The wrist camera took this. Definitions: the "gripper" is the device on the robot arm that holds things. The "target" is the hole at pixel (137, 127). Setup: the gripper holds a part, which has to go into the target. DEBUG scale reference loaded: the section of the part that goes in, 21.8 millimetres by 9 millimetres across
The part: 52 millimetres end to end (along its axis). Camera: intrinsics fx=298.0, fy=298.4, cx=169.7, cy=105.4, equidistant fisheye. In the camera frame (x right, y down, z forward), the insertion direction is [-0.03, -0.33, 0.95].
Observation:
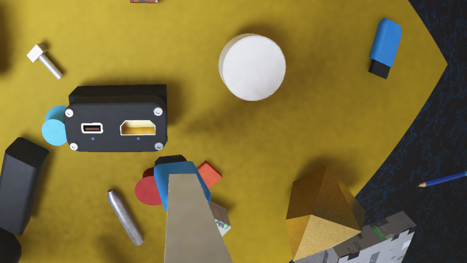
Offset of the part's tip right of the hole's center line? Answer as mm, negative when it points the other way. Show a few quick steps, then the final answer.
Leading end at (170, 161), hole at (137, 127)
Gap along the axis ≈ 2.1 mm
Pushed straight in, it lands at (170, 159)
Its miss has a component of 34.0 px right
Scale that way ≈ 1.48 px/mm
Offset = 34.0 / 1.48 = 23.0 mm
Final answer: +23.0

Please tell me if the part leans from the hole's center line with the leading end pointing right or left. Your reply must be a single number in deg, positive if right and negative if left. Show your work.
Leading end at (170, 161)
10 mm back along its center line: (173, 168)
If it were straight, that would be at (170, 168)
The difference has a component of 2.7 px right
At about 1.52 px/mm, that's 2.7 / 1.52 = 1.8 mm
Its back end leans asin(1.8 / 10) = 10° that way, so its leading end points left
Final answer: -10

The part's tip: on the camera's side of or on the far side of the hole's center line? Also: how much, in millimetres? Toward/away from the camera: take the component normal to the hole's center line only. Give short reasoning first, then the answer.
Leading end at (170, 161), hole at (137, 127)
Gap along the axis ≈ 2.1 mm
Pushed straight in, it lands at (170, 159)
Its miss has a component of 30.2 px away from the camera
Scale that way ≈ 1.32 px/mm
Offset = 30.2 / 1.32 = 22.9 mm
Final answer: 22.9 mm to the far side

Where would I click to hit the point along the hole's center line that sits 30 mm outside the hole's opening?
(133, 148)

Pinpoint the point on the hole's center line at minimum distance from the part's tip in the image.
(137, 129)

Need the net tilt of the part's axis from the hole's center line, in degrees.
10
